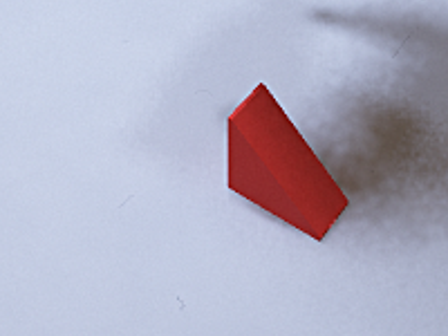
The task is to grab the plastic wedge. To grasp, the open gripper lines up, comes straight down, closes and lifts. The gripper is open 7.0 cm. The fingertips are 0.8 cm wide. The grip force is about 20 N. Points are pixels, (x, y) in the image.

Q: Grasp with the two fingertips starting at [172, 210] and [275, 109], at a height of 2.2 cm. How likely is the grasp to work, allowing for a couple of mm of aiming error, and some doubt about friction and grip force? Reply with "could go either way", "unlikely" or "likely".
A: likely
